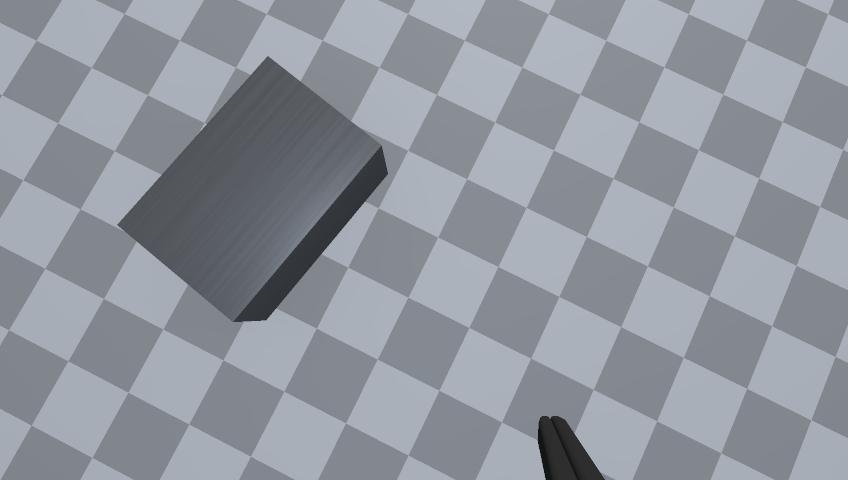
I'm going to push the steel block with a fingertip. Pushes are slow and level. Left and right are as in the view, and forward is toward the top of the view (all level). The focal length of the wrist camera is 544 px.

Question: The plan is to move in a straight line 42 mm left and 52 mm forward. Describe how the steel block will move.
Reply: It slides, and turns counterclockwise by about 25° (seen from above).
